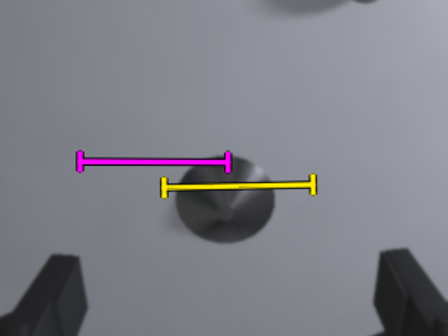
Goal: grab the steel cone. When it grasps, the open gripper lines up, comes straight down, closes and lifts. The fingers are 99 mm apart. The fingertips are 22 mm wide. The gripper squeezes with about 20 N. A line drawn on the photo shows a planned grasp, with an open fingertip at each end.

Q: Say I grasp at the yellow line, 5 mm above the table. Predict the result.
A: It slips out of the fingers as they lift.
